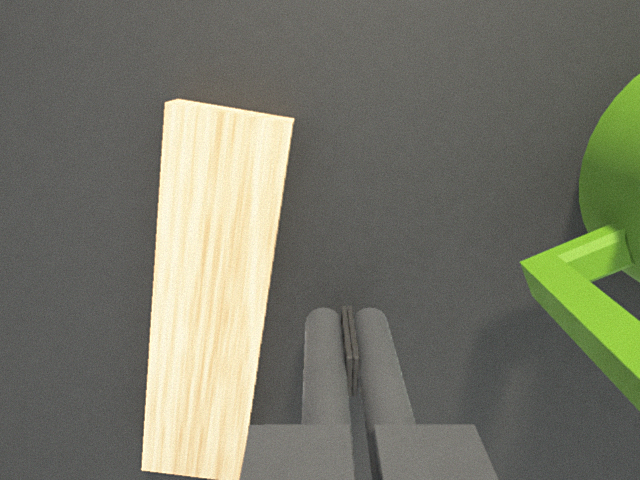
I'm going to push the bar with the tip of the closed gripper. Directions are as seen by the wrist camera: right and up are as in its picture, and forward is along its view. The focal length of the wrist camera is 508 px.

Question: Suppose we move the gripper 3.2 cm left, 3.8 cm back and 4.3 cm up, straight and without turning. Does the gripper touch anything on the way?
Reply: No

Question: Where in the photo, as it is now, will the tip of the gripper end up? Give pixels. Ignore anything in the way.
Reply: (227, 175)

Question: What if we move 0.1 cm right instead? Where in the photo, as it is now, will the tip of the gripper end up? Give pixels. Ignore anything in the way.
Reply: (349, 323)

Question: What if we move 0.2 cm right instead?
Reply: (353, 322)

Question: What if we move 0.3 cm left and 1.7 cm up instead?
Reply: (338, 269)

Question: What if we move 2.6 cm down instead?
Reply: (346, 401)
